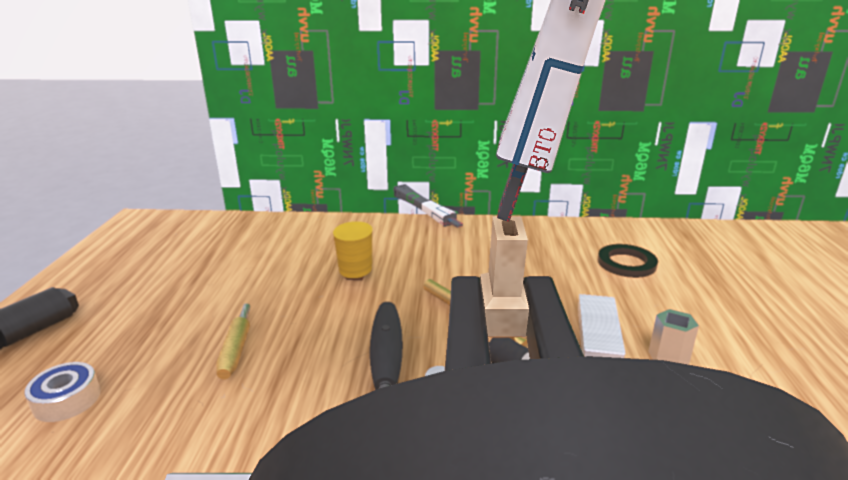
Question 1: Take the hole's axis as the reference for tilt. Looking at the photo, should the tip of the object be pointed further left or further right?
It should be pointed further right.
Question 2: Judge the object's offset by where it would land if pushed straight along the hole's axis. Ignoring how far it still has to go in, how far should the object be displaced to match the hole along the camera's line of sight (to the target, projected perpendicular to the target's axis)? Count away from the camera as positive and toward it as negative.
+3.8 mm
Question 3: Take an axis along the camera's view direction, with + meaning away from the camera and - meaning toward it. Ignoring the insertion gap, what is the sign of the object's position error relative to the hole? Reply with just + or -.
-
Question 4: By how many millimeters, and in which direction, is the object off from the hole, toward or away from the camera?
3.8 mm toward the camera
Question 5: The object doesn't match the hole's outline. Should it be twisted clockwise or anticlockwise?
anticlockwise
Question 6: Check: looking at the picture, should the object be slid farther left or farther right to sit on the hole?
Farther right
